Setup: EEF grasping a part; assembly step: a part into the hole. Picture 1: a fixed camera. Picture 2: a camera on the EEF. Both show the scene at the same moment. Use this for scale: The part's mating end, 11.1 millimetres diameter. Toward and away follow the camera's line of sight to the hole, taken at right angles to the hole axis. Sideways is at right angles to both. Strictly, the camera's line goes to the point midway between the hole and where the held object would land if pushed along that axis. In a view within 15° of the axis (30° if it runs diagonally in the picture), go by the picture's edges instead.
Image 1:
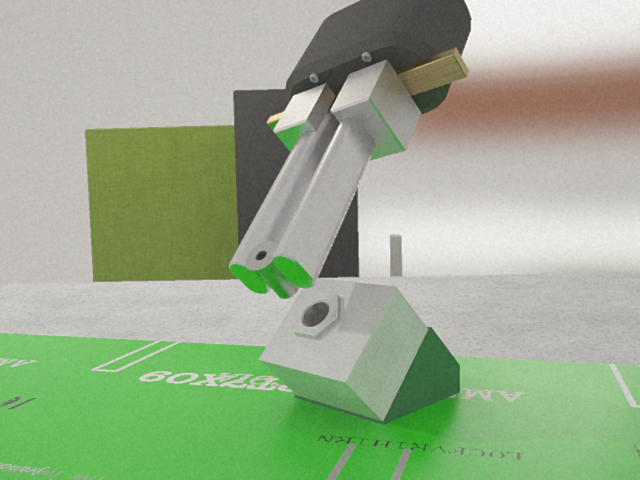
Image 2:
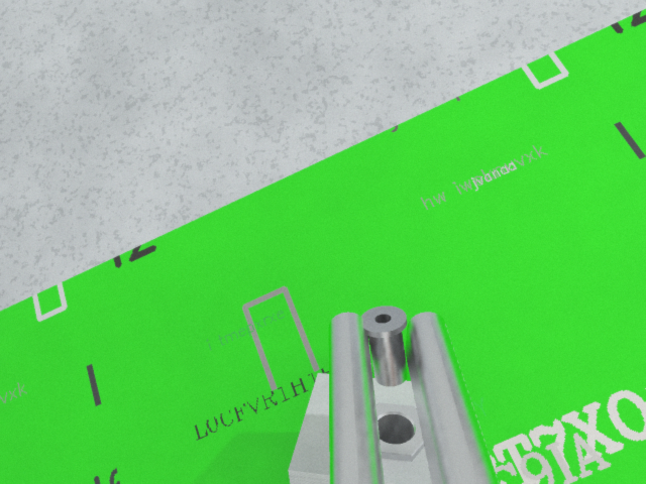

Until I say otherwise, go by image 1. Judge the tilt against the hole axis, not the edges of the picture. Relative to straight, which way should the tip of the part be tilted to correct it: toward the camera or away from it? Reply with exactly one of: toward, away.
toward
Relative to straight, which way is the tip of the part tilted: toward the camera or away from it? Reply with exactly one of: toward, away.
away
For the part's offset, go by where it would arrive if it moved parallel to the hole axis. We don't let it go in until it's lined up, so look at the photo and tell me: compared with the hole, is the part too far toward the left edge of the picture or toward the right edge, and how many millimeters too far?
Toward the left edge, 1.4 mm
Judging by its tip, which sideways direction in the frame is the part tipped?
Left
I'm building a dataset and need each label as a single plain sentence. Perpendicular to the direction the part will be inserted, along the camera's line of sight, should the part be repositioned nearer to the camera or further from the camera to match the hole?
It should be repositioned further from the camera.
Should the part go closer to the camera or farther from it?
Farther
